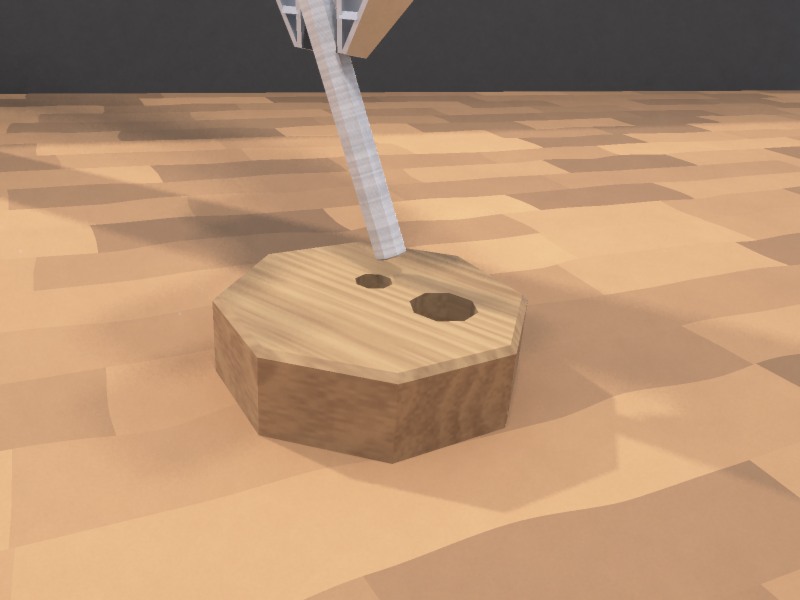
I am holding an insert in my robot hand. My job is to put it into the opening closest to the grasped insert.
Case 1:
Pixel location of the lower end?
(391, 255)
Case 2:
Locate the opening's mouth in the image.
(373, 281)
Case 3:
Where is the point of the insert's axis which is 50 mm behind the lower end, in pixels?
(344, 97)
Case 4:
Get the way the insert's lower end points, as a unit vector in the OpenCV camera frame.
[0.28, 0.93, 0.24]
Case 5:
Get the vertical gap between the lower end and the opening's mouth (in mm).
6.3 mm
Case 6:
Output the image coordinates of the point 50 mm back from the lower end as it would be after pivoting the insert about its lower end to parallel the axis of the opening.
(402, 92)
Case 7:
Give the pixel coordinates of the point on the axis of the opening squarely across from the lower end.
(374, 262)
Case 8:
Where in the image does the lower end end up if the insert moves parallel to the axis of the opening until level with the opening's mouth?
(390, 274)
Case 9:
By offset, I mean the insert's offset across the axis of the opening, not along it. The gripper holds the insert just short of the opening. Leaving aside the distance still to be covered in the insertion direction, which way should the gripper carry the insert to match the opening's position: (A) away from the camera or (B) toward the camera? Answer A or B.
B
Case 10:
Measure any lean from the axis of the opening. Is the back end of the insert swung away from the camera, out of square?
Yes
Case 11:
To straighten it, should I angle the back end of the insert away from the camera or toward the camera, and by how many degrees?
Toward the camera, 10 degrees
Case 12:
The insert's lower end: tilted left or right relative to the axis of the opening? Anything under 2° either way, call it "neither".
right
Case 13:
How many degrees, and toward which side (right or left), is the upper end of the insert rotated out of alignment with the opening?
20° to the left
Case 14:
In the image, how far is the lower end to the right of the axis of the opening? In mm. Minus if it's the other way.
5.0
